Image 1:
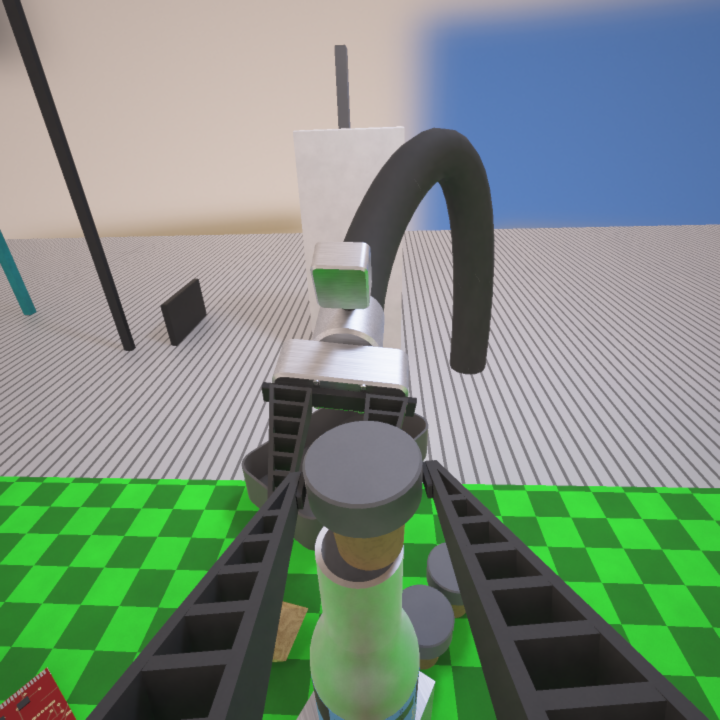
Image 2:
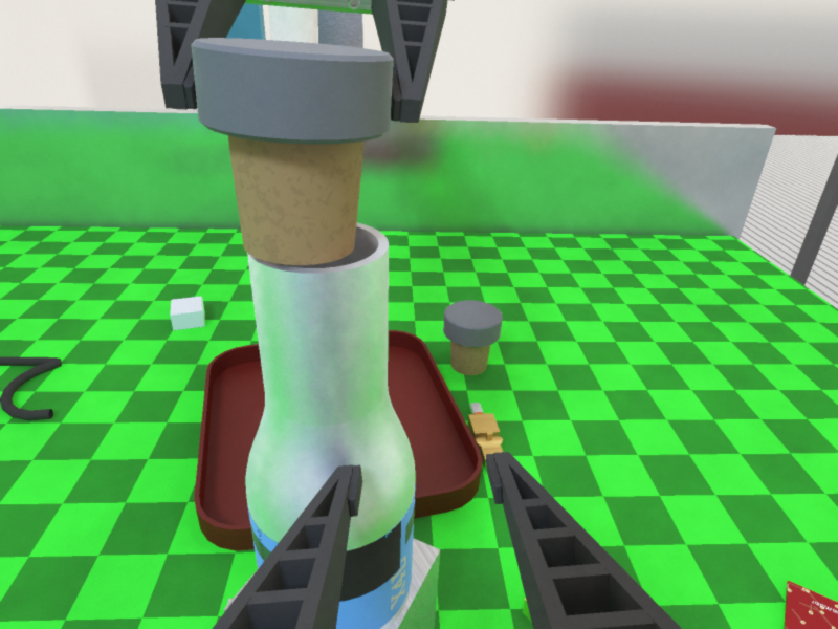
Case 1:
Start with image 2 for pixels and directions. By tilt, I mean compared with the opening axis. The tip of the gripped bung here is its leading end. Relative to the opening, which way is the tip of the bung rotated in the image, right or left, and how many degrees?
Left, 3 degrees

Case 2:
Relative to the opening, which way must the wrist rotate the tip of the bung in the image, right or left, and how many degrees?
Right, 3 degrees

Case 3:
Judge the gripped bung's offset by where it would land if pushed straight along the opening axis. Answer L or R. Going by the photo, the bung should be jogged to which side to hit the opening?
R

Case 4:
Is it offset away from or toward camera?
Toward

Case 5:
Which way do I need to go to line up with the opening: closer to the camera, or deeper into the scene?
Deeper into the scene.

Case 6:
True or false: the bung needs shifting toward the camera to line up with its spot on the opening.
False
